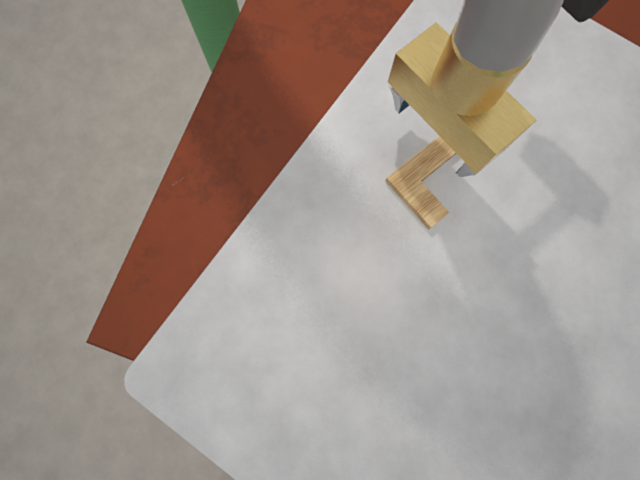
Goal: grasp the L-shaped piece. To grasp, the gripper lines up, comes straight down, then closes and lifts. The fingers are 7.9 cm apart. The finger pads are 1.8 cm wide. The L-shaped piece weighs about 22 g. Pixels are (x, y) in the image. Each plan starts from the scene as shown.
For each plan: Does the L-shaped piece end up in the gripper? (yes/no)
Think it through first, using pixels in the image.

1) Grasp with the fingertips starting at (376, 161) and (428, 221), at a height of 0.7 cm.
Way in: a finger hits the L-shaped piece at (426, 222).
Answer: no

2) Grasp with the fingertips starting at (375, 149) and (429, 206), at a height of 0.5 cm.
Way in: a finger hits the L-shaped piece at (437, 199).
Answer: no
